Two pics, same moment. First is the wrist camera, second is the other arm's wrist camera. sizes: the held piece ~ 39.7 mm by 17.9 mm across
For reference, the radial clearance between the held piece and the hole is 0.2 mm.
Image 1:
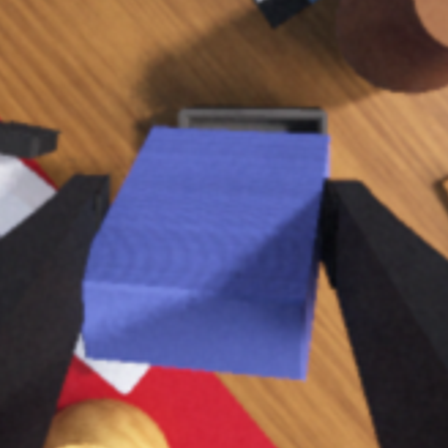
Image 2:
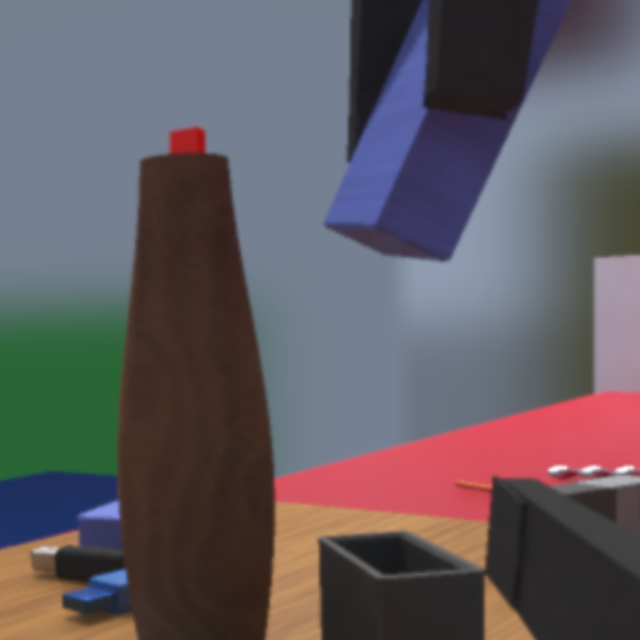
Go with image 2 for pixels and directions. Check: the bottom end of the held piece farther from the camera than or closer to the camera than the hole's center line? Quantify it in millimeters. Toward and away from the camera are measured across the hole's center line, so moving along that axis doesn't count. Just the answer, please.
Closer, 0.7 mm
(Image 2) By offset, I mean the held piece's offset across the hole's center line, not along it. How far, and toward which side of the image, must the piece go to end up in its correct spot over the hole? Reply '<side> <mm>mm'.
right 1.8mm
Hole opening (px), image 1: [252, 148]
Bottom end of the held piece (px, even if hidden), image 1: [241, 163]
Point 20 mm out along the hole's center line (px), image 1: [250, 153]
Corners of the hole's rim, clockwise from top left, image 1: [188, 117], [318, 119], [317, 178], [187, 176]
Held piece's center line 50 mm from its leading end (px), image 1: [197, 306]
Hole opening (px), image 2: [394, 551]
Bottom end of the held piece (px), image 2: [380, 243]
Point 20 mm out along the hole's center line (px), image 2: [392, 465]
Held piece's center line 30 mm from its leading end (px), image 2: [438, 116]
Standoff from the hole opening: 69.7 mm
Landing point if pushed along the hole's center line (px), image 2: [386, 552]
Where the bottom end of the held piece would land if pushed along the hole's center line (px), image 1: [252, 142]
